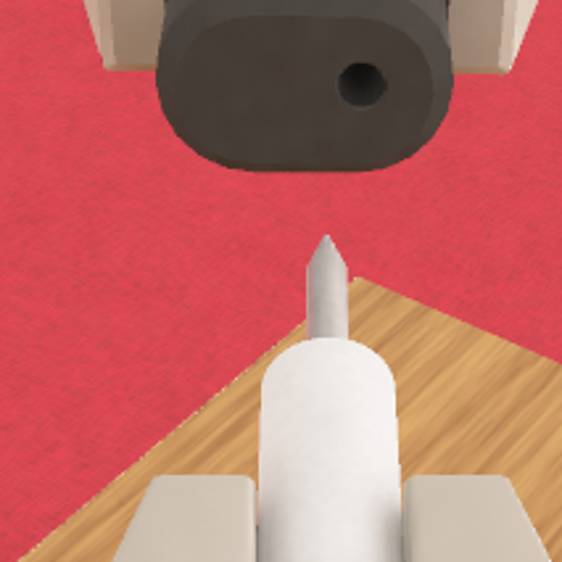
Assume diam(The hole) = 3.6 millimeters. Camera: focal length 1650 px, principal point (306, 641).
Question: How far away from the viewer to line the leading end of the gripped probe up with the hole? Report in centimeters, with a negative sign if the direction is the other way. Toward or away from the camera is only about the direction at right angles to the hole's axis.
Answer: -0.03

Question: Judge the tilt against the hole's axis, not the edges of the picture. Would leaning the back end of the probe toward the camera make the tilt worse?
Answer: No

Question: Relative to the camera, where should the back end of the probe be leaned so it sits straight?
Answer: Toward the camera
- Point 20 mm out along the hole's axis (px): (363, 223)

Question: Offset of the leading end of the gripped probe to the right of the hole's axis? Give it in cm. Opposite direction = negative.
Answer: -0.25
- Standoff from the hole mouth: 2.12 cm
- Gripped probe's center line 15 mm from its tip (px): (327, 373)
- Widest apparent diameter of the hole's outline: 47 px
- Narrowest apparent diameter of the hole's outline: 44 px
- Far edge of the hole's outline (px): (361, 108)
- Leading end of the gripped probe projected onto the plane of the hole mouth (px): (328, 90)

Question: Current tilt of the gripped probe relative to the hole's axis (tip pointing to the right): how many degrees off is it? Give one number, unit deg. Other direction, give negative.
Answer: -1

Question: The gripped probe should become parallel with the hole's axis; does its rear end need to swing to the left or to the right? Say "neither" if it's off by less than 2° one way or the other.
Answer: neither
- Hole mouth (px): (361, 86)
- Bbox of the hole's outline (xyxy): [338, 64, 384, 108]
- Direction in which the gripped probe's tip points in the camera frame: [0.00, -0.73, 0.68]
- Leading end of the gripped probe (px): (326, 237)
